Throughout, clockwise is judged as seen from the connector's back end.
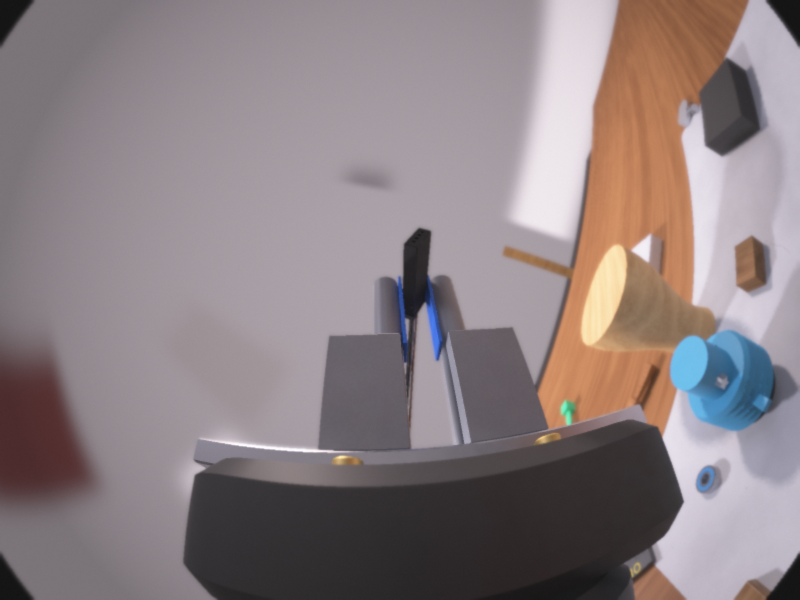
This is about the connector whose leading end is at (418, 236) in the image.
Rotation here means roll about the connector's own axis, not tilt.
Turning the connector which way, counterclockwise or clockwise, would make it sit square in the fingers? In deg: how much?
30° clockwise
